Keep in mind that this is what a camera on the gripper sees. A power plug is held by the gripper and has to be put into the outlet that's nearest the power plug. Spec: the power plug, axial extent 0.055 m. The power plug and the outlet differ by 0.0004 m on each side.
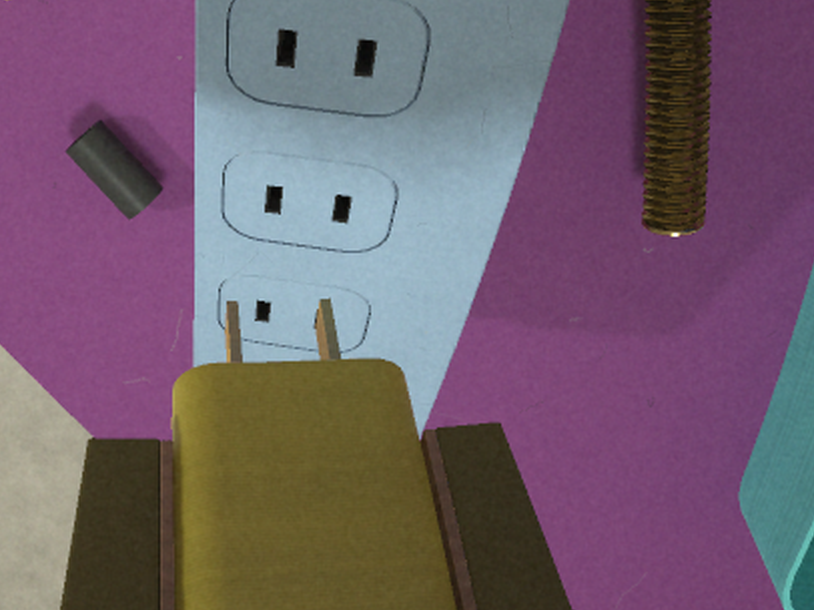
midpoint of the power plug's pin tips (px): [277, 313]
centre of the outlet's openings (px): [325, 53]
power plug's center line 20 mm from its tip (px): [290, 427]
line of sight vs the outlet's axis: 41 degrees
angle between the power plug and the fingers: 0 degrees
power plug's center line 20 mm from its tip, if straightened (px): [252, 439]
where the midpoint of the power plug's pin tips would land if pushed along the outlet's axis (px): [313, 104]
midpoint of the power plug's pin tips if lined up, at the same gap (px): [291, 266]
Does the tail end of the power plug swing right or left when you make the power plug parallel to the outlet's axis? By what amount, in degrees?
12 degrees left
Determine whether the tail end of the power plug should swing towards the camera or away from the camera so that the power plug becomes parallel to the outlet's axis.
away
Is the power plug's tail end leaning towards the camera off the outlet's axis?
yes
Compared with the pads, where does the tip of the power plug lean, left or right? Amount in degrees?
0 degrees
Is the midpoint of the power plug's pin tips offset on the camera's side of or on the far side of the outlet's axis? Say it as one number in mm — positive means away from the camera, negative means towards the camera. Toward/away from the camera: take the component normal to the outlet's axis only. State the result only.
+11.5
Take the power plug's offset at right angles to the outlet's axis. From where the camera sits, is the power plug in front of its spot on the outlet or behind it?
behind
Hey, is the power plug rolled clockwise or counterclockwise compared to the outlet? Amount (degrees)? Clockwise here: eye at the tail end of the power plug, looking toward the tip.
0 degrees
